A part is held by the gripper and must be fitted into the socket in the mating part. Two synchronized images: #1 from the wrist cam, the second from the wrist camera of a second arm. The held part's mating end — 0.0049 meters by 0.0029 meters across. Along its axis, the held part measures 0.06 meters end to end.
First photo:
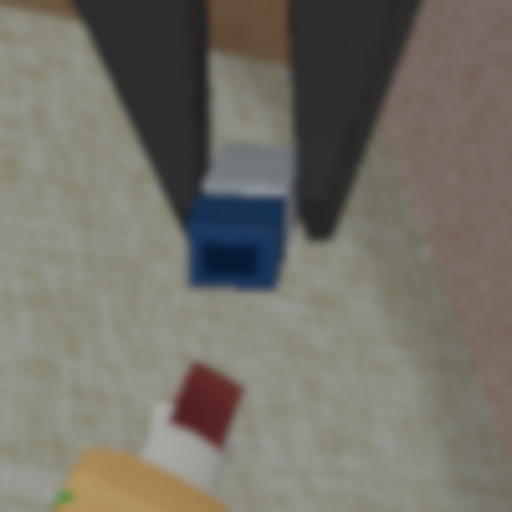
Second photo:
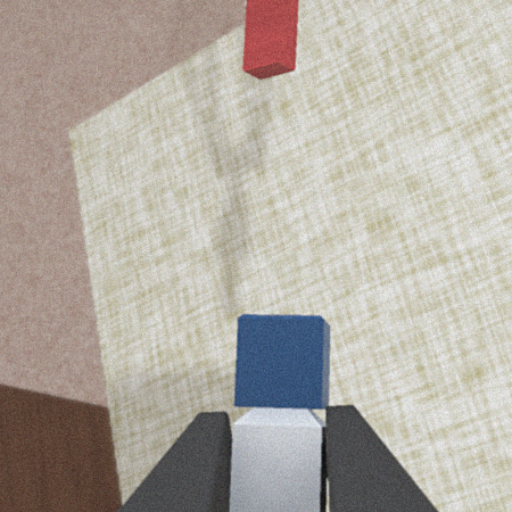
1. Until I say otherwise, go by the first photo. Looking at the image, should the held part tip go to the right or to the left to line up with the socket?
Left

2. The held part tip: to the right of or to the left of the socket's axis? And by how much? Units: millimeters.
2 mm right

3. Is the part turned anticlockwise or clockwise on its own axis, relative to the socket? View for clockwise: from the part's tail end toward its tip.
Clockwise

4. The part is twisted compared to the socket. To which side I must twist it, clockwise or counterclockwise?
Counterclockwise

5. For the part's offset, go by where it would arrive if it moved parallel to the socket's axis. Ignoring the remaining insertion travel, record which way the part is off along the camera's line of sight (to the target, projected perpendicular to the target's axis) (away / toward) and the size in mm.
Toward, 1 mm

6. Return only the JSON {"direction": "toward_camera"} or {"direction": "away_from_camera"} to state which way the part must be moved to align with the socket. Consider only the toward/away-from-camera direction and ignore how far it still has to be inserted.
{"direction": "away_from_camera"}

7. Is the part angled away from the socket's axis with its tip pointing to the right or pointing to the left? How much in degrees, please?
1° right

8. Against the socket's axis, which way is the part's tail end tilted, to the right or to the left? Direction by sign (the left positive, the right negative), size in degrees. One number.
1
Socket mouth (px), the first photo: (230, 260)
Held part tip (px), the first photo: (212, 384)
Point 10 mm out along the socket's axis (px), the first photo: (213, 305)
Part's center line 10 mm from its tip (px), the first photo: (190, 442)
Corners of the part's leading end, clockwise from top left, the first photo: (194, 357), (246, 385), (230, 411), (179, 383)
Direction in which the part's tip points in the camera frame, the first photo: [0.14, -0.48, 0.86]
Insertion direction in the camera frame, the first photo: [0.12, -0.48, 0.87]
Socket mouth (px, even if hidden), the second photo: (285, 317)
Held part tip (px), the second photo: (268, 71)
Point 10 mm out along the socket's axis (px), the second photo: (288, 220)
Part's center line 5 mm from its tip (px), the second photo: (271, 26)
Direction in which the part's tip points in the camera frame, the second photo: [-0.05, 0.99, -0.16]
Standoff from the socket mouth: 26 mm
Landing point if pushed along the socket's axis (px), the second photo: (259, 317)
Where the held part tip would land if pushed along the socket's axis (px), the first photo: (257, 258)
